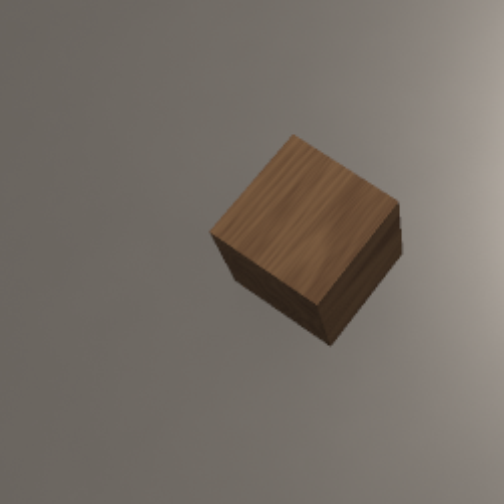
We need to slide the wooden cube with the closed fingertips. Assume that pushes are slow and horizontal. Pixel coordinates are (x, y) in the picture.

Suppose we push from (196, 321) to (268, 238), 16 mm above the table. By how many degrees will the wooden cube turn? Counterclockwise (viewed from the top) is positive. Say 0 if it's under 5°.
-37
